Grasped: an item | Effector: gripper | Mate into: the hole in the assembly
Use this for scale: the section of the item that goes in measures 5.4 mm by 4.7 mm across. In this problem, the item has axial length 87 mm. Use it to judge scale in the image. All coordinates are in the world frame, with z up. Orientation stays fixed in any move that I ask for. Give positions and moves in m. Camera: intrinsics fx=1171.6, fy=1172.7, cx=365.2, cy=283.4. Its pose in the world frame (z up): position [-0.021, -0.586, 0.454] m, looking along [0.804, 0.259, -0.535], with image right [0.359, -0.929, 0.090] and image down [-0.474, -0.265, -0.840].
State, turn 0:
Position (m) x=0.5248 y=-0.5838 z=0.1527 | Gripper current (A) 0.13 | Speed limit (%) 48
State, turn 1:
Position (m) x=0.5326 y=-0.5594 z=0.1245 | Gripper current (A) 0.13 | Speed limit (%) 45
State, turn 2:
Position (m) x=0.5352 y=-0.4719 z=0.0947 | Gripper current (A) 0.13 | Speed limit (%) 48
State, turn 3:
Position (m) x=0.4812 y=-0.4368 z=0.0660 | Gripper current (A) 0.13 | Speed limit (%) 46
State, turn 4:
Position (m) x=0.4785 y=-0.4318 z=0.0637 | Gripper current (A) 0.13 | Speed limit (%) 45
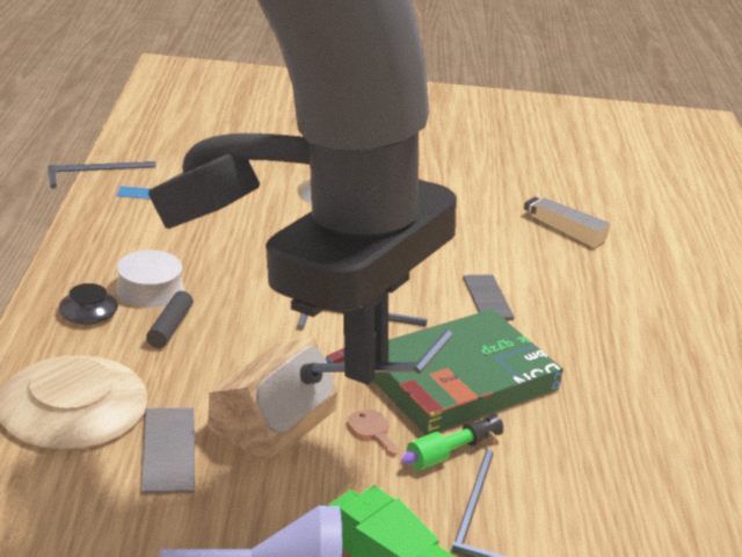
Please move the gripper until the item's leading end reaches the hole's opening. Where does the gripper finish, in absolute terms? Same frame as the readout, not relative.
x=0.4839 y=-0.4305 z=0.0561

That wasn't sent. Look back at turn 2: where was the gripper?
x=0.5352 y=-0.4719 z=0.0947

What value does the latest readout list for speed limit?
45%

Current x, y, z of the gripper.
x=0.4785 y=-0.4318 z=0.0637
